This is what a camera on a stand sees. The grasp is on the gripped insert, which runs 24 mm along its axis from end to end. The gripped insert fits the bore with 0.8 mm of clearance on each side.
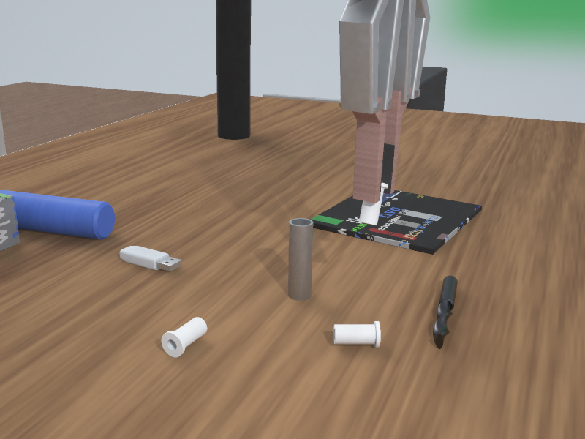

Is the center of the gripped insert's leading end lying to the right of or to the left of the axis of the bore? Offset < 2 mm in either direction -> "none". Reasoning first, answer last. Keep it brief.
Tip at (367, 223), bore at (301, 222)
Gap along the axis ≈ 8.4 mm
Pushed straight in, it lands at (367, 237)
Its miss has a component of 66.5 px to the right
Scale that way ≈ 1.71 px/mm
Offset = 66.5 / 1.71 = 38.9 mm
Answer: right

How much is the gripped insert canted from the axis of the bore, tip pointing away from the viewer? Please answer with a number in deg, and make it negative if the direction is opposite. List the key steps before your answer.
Tip at (367, 223)
10 mm back along its center line: (371, 206)
If it were straight, that would be at (368, 206)
The difference has a component of 2.0 px away from the viewer
At about 0.57 px/mm, that's 2.0 / 0.57 = 3.5 mm
Its top leans asin(3.5 / 10) = 20° that way, so its tip points toward the viewer
Answer: -20

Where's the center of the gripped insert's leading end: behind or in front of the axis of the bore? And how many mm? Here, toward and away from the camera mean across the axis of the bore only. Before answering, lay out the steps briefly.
Tip at (367, 223), bore at (301, 222)
Gap along the axis ≈ 8.4 mm
Pushed straight in, it lands at (367, 237)
Its miss has a component of 13.0 px toward the viewer
Scale that way ≈ 0.6 px/mm
Offset = 13.0 / 0.6 = 21.7 mm
Answer: 21.7 mm in front

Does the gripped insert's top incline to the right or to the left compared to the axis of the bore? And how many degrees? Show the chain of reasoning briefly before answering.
Tip at (367, 223)
10 mm back along its center line: (371, 206)
If it were straight, that would be at (368, 206)
The difference has a component of 2.8 px to the right
At about 1.78 px/mm, that's 2.8 / 1.78 = 1.6 mm
Its top leans asin(1.6 / 10) = 9° that way, so its tip points to the left
Answer: 9 degrees right
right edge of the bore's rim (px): (310, 222)
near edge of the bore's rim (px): (300, 225)
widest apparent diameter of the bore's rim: 20 px
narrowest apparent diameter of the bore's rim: 7 px
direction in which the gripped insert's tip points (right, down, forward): [-0.19, 0.98, -0.02]
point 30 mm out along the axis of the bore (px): (302, 174)
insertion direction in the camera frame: [-0.01, 0.94, 0.33]
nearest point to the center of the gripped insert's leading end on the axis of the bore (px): (301, 208)
